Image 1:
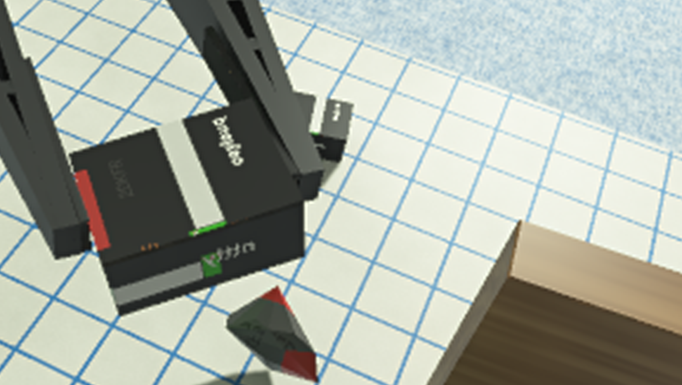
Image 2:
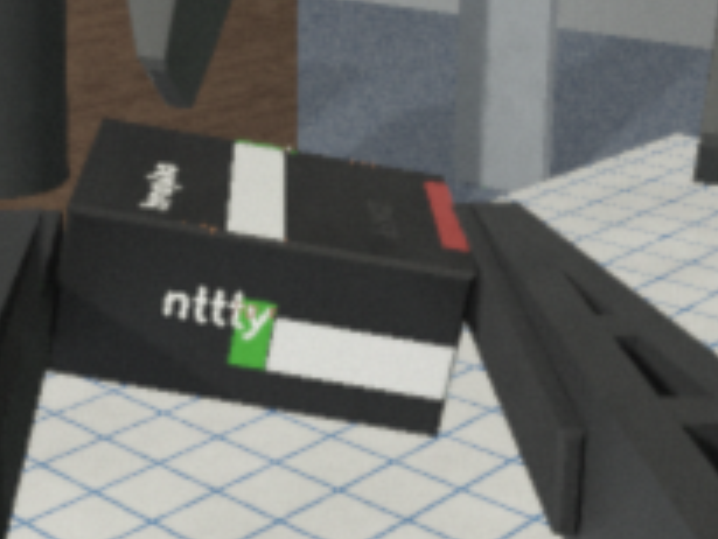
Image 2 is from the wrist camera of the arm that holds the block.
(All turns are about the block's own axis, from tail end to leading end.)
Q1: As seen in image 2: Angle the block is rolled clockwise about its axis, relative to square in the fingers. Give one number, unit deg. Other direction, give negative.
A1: +10

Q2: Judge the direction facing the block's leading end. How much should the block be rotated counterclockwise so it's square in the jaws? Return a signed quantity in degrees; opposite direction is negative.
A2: -10

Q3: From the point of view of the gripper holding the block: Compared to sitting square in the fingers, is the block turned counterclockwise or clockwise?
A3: clockwise

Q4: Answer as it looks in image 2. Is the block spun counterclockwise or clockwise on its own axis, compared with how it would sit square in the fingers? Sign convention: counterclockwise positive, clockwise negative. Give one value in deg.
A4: -10
